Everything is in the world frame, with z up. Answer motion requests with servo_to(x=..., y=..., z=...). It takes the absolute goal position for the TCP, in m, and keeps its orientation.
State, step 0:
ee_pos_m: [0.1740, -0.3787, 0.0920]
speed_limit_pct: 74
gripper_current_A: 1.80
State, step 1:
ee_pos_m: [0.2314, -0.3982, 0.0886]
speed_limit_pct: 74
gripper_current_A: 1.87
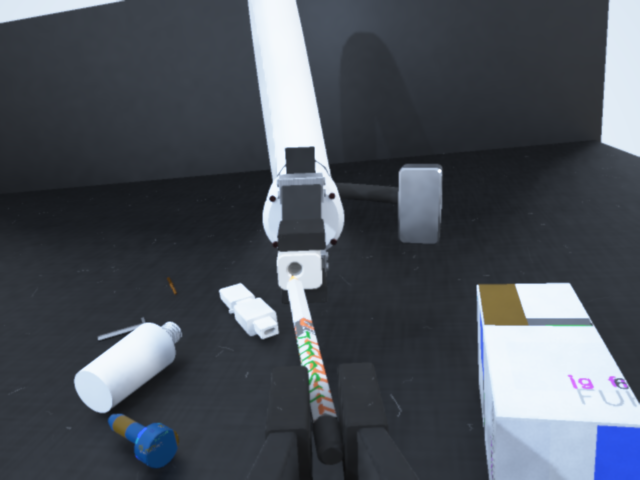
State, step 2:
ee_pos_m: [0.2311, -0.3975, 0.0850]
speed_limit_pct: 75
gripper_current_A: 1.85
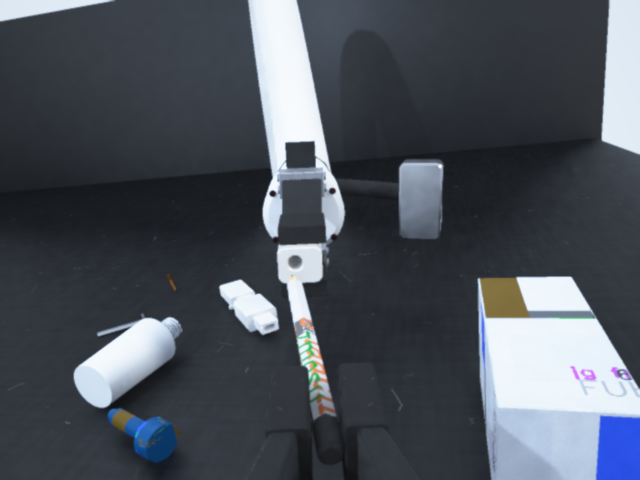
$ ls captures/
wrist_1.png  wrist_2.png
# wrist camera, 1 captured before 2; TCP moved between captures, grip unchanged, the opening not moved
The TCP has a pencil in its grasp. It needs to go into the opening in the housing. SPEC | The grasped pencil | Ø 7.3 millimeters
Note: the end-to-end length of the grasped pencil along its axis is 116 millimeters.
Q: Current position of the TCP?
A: [0.2311, -0.3975, 0.0850]
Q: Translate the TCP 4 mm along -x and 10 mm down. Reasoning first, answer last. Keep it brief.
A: Now at [0.2311, -0.3975, 0.0850]
Move by [-0.0040, 0.0000, -0.0100]
x: 0.2311 - 0.0040 = 0.2271
y: -0.3975 + 0.0000 = -0.3975
z: 0.0850 - 0.0100 = 0.0750
Answer: servo_to(x=0.2271, y=-0.3975, z=0.0750)
